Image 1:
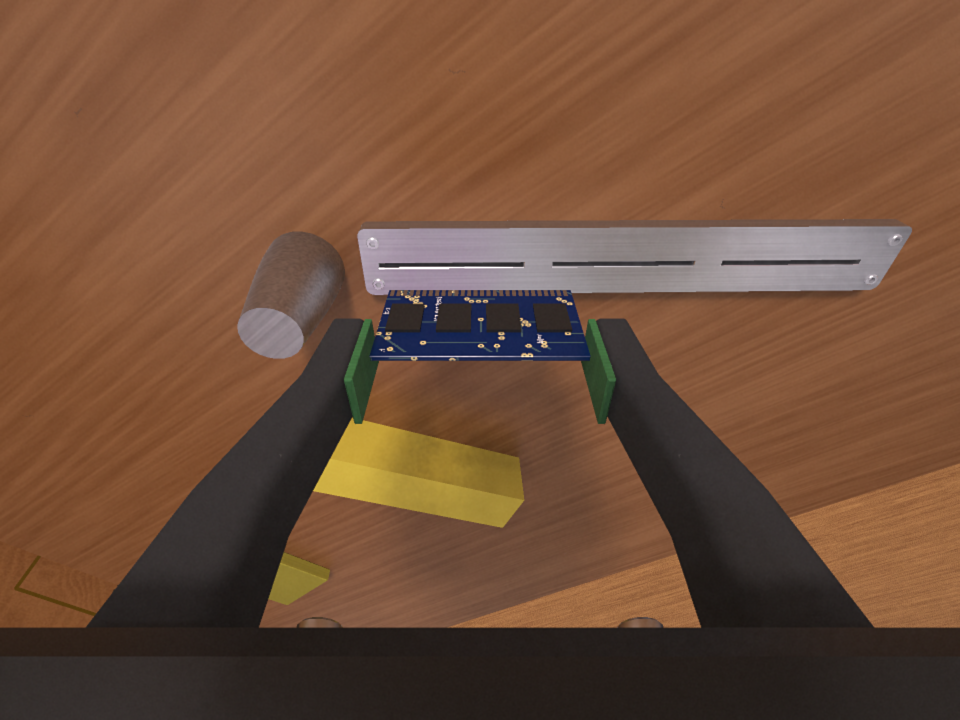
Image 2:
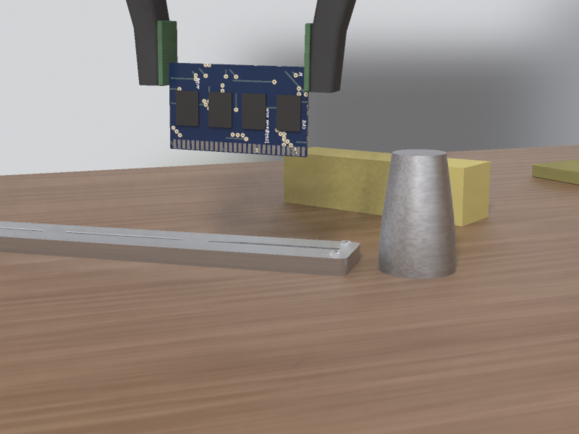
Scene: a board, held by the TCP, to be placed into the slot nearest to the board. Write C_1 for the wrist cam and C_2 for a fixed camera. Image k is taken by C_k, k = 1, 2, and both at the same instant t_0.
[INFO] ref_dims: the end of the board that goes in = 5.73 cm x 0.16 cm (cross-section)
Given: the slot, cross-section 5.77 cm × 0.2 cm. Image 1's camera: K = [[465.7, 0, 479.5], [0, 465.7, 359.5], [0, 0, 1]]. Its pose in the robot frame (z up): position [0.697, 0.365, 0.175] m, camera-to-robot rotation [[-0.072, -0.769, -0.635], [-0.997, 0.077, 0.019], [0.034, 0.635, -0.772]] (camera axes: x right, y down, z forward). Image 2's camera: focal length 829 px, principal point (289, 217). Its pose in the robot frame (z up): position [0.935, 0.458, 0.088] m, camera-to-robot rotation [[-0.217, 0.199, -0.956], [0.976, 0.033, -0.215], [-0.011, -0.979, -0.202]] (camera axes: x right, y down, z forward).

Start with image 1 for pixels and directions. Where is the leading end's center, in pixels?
(479, 291)

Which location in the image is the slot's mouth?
(451, 265)

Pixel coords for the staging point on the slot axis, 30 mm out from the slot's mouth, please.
(450, 306)

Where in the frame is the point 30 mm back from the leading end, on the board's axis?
(479, 348)

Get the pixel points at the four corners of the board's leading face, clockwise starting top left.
(392, 289), (567, 289), (567, 293), (392, 293)

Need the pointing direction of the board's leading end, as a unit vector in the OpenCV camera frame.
[0.00, -0.62, 0.78]

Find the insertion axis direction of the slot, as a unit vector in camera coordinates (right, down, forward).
[-0.03, -0.63, 0.77]

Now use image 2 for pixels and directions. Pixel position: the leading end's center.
(237, 152)

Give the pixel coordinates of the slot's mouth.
(271, 244)

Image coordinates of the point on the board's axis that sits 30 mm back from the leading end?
(237, 76)

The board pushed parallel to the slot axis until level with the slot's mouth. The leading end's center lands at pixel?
(239, 249)

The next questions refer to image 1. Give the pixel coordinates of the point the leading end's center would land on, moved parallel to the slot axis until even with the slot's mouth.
(476, 237)

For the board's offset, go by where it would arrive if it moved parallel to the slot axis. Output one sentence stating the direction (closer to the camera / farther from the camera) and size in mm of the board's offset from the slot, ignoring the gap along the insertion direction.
The board is 12 mm closer to the camera.

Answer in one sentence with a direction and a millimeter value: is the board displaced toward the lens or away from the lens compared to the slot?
It is displaced 12 mm toward the lens.

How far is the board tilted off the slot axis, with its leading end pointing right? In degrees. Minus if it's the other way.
2

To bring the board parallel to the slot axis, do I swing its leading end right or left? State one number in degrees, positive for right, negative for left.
-2

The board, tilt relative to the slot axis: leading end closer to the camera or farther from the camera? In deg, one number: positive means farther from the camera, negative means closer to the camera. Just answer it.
1

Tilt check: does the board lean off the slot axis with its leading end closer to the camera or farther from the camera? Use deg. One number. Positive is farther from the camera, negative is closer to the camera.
1

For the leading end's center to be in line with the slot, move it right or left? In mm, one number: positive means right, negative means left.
-10

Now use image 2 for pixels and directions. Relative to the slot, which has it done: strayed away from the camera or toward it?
toward

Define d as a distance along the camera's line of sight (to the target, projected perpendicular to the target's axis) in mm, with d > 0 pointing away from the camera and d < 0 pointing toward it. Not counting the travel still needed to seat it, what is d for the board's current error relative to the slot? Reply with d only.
-8
